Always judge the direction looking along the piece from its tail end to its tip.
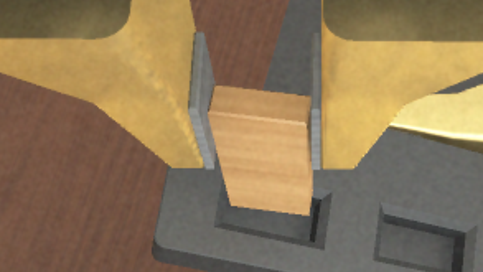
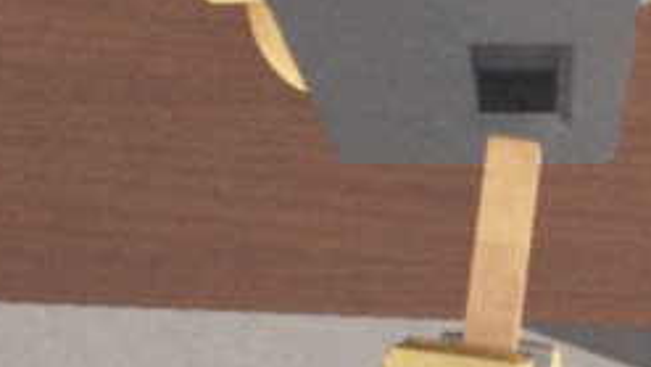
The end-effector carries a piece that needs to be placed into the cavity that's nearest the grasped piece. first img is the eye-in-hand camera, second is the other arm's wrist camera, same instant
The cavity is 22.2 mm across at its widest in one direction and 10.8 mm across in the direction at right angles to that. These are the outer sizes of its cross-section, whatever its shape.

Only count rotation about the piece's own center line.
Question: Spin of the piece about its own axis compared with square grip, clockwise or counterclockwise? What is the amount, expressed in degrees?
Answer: clockwise, 8°
